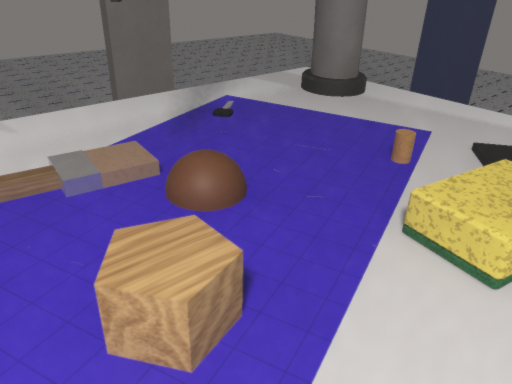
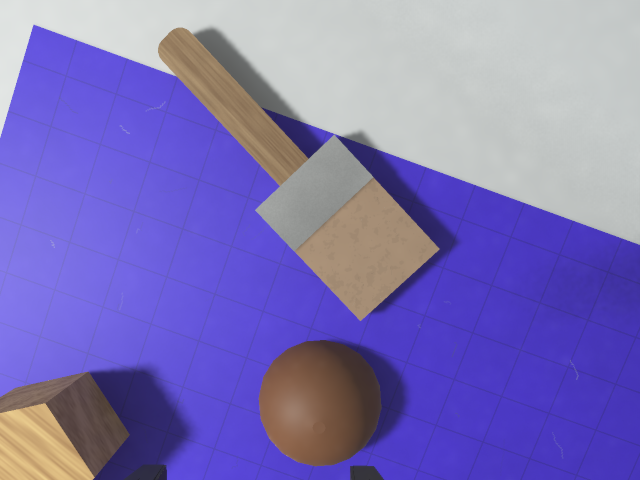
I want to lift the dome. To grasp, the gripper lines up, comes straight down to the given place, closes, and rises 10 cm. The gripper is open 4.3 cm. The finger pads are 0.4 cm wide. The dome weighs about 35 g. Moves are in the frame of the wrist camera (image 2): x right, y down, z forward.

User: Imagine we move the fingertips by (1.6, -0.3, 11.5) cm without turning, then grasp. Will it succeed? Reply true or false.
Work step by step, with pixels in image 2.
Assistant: Open fingertips: (275, 351) and (368, 351)
Their height above the table: 1.5 cm
Way in: clear.
Between the pads: nothing. They close 0.1 cm to the side of it.
Answer: false

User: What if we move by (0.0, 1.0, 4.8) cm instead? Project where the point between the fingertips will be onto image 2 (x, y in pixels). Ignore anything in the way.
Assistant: (276, 437)
